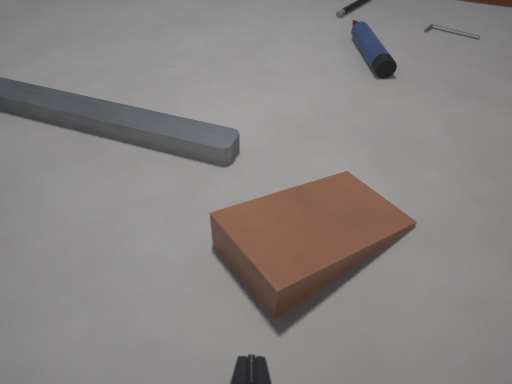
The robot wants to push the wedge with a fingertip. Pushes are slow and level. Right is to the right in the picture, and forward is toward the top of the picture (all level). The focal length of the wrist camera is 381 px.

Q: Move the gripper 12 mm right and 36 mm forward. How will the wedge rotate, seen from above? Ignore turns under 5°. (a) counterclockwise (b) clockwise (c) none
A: c
